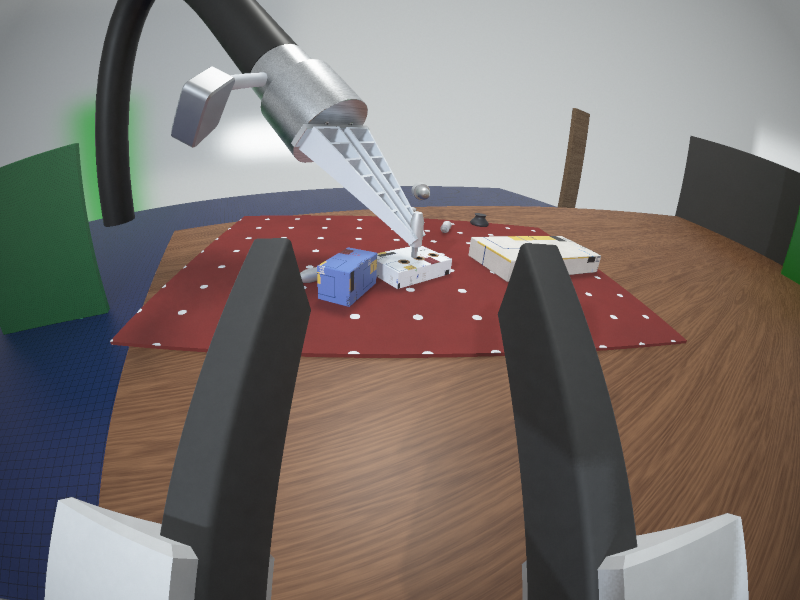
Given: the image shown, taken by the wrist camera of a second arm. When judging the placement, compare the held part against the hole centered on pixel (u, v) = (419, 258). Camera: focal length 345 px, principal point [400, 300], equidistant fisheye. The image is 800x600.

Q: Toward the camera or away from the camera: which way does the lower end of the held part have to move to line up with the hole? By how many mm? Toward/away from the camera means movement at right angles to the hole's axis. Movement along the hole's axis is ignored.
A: Can't tell exactly from this view: probably between 1.0 mm toward and 10.0 mm away. A closer look or another angle would help.
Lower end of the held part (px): [413, 257]
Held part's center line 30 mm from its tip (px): [417, 223]
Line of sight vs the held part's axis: 69.1 degrees
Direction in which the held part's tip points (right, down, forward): [-0.07, 0.88, 0.47]
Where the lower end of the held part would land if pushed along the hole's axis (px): [413, 259]
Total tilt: 0.6 degrees
